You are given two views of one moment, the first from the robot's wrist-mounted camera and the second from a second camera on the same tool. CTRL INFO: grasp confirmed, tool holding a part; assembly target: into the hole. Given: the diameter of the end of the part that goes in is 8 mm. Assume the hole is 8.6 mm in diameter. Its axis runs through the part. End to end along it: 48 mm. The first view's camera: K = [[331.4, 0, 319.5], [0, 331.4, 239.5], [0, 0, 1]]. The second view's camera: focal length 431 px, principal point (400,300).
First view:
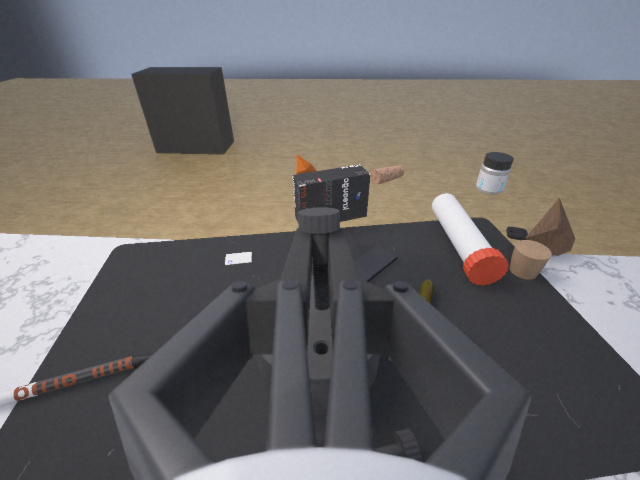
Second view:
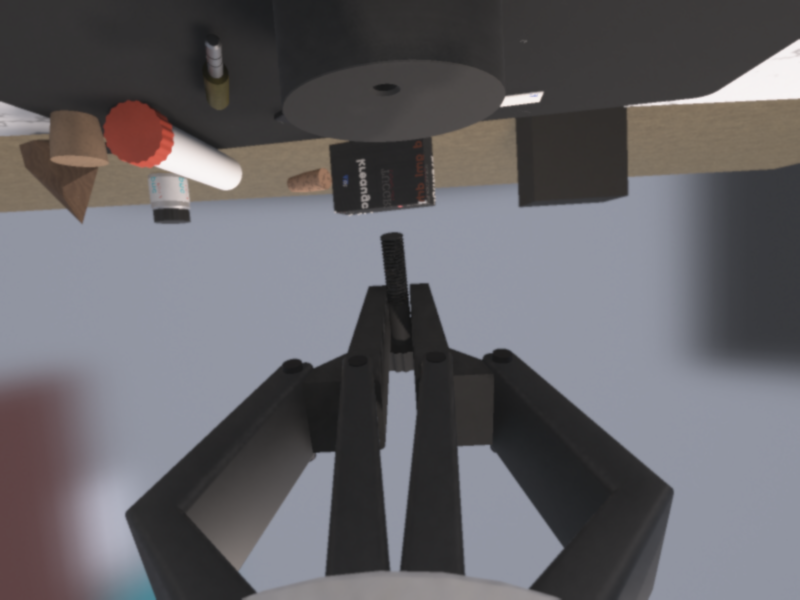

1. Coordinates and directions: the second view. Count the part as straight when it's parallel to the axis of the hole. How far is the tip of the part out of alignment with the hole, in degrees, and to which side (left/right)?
2 degrees, left
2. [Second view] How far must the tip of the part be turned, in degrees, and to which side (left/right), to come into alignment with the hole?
2 degrees, right
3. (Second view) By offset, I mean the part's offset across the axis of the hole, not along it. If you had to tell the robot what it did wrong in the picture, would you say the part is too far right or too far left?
I'd say it's too far left.
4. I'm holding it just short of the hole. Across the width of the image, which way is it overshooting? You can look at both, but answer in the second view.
To the left.
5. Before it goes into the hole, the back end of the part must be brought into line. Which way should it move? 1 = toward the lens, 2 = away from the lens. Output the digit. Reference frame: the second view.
1
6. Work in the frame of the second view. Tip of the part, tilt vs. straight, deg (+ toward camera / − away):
20°
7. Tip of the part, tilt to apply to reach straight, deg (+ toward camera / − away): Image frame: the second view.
-20°
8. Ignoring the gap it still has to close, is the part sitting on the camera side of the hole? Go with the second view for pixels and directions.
Yes
